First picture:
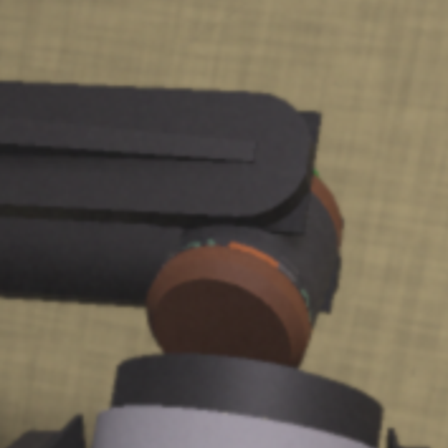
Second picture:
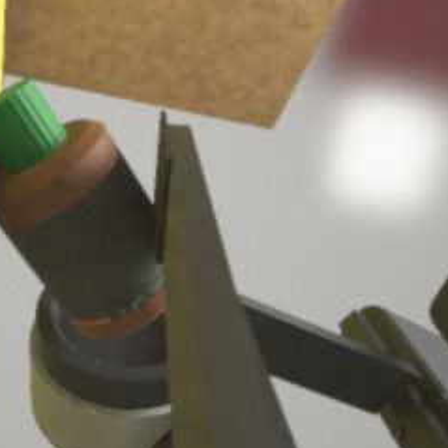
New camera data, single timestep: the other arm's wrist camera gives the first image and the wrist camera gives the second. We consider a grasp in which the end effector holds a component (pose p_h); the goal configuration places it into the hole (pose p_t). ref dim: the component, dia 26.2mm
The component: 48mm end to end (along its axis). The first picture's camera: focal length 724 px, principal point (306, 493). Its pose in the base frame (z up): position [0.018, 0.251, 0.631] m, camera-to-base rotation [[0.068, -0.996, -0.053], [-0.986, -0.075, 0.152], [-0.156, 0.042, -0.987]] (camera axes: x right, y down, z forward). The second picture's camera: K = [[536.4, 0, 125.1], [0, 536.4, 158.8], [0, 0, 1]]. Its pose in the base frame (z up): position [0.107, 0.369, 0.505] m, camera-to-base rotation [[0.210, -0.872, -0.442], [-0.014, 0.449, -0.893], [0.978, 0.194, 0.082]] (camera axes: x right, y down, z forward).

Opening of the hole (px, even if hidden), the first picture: (251, 395)
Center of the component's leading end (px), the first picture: (221, 339)
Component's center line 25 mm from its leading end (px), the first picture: (261, 250)
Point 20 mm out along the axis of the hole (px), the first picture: (270, 272)
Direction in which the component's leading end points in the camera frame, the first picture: [-0.21, 0.76, -0.61]
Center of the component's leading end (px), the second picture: (133, 294)
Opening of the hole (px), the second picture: (129, 308)
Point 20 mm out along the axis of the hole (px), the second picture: (135, 230)
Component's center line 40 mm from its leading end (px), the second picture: (24, 134)
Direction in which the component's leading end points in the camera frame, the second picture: [0.50, 0.80, 0.33]
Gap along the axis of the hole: 8.4 mm
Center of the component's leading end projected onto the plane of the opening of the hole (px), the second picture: (131, 326)
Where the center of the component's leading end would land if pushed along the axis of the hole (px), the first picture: (213, 391)

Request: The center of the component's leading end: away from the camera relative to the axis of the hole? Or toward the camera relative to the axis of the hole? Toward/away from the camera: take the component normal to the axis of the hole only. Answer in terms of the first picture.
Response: Away

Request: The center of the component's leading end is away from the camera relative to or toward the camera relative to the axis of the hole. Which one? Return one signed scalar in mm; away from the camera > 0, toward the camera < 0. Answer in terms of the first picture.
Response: 1.3

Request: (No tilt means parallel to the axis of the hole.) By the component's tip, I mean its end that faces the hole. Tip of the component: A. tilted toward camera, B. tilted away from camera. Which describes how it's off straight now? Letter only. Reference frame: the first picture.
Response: A

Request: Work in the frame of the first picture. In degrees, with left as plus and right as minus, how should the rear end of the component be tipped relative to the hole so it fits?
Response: +9°

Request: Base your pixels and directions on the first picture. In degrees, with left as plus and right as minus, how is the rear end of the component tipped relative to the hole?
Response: -9°
